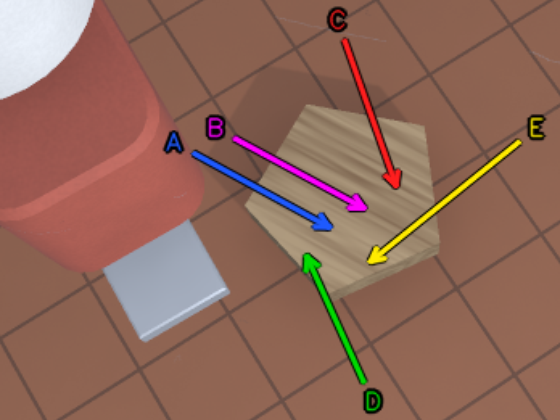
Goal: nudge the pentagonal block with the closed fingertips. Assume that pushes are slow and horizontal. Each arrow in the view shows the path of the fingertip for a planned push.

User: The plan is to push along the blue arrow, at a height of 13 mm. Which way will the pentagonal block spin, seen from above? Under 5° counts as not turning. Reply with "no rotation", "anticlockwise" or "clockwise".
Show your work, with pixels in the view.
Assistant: The push goes from (194, 153) to (329, 227).
In the view, it goes mostly right.
The center of mass is at (349, 199).
The push's line passes below the center of mass.
Pushing right, below the center of mass, turns it counterclockwise.
Answer: anticlockwise
